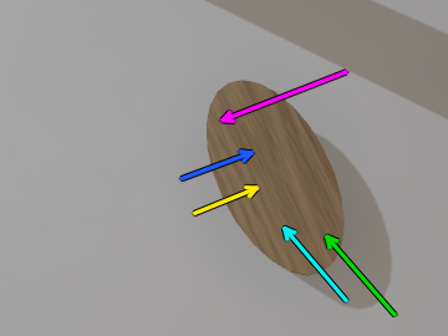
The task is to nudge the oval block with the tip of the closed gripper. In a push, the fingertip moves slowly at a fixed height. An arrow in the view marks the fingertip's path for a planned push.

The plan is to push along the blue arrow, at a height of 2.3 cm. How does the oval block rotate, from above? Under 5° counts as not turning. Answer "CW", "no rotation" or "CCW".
CW
